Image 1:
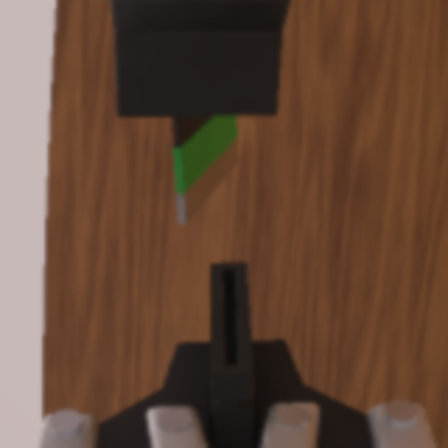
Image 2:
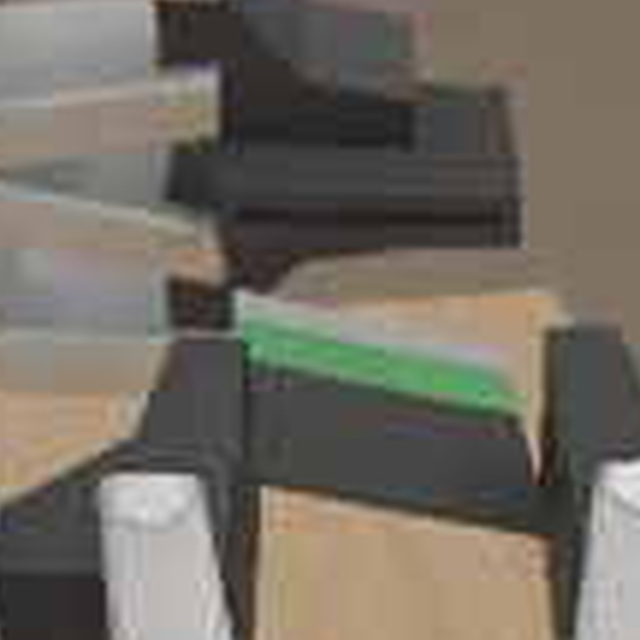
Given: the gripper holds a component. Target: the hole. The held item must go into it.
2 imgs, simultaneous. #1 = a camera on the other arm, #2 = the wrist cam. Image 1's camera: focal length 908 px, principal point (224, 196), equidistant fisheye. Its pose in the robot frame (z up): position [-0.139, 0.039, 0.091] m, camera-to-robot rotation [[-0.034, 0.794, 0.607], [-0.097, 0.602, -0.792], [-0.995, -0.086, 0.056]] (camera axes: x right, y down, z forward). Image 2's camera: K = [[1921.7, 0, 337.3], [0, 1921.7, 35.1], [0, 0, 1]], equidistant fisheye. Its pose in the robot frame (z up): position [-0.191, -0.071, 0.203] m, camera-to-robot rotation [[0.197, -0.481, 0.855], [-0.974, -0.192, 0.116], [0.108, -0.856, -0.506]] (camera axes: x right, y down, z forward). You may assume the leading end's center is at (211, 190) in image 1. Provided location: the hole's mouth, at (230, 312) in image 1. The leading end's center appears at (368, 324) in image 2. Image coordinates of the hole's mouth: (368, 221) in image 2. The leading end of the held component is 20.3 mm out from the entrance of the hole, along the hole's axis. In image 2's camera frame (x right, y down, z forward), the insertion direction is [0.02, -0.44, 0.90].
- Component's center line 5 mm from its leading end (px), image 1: (209, 155)
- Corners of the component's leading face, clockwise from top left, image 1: (232, 162), (239, 162), (185, 224), (178, 223)
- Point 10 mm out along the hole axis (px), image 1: (228, 254)
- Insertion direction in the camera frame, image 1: [0.03, 0.89, 0.45]
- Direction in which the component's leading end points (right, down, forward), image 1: [0.05, 0.93, 0.35]
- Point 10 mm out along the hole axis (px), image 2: (368, 279)
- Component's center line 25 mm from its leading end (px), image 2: (405, 508)
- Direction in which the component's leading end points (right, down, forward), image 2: [-0.09, -0.42, 0.90]
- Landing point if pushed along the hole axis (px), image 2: (369, 202)
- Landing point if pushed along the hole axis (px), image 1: (216, 312)
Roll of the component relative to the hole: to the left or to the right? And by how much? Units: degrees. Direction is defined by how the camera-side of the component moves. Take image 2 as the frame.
Right, 17.4°
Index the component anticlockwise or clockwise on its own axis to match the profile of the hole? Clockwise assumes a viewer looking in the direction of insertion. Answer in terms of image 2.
Anticlockwise
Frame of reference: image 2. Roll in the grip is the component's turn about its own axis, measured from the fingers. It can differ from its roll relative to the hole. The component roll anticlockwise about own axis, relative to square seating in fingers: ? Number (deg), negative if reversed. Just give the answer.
-20.1
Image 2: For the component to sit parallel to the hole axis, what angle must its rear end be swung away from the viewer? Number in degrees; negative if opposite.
1.2
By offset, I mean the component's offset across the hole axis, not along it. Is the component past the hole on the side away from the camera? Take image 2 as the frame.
No
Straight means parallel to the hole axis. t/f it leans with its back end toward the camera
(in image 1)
false
